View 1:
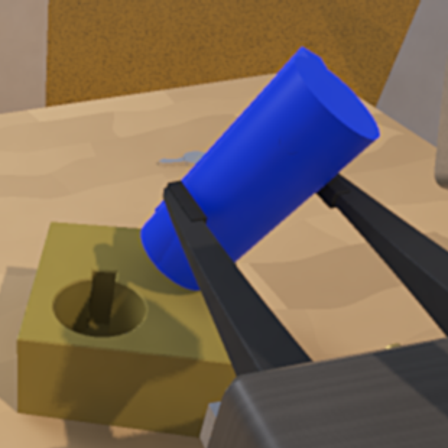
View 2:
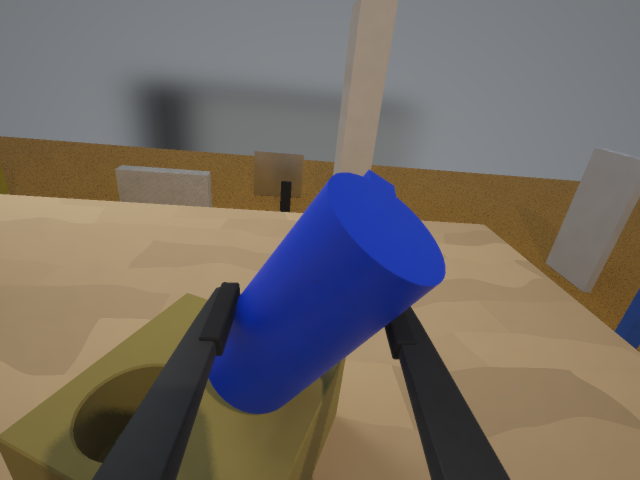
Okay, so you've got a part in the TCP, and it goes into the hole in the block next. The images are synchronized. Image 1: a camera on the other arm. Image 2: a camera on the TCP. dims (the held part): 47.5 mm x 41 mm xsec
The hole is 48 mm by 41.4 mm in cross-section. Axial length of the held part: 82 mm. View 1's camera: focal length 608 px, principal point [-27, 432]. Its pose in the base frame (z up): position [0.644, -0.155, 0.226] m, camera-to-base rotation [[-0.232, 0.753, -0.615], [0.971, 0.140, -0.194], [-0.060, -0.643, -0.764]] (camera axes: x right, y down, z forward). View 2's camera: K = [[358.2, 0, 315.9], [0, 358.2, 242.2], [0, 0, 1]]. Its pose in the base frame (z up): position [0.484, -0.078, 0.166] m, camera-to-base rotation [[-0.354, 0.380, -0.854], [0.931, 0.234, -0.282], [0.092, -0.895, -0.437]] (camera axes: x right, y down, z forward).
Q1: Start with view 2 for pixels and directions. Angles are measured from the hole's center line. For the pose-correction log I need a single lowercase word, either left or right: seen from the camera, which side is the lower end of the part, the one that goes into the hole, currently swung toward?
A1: left
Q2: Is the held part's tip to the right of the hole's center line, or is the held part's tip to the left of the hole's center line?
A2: Right
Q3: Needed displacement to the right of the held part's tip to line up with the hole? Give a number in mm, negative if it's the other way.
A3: -43
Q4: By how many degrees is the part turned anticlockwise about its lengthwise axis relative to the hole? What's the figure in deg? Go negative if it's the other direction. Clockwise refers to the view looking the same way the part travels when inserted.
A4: 21
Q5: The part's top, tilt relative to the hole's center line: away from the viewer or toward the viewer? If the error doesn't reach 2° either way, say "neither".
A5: Toward
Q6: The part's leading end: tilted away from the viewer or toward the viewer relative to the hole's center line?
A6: Away
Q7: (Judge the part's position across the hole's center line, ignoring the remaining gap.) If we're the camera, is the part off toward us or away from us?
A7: away from us
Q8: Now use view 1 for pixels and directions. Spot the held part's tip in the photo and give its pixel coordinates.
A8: [176, 254]
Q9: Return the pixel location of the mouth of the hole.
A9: [99, 305]
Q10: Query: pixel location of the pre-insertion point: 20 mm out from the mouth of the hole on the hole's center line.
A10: [103, 268]
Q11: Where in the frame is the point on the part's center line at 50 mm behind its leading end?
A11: [264, 168]
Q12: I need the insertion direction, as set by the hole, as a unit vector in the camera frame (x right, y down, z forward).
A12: [0.06, 0.64, 0.76]
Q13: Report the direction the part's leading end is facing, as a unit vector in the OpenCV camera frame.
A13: [-0.44, 0.46, 0.77]
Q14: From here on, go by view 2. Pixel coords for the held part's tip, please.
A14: [254, 360]
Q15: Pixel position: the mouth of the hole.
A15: [139, 406]
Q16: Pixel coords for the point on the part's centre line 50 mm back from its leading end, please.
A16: [323, 290]
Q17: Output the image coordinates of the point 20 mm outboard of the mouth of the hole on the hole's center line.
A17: [132, 366]
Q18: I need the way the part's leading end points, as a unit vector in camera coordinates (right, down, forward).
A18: [-0.54, 0.64, 0.55]
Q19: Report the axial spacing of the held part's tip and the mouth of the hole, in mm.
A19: 11 mm
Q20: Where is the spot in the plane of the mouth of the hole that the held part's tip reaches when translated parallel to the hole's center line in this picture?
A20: [253, 380]
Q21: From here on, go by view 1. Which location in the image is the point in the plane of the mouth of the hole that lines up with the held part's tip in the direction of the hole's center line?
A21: [172, 274]
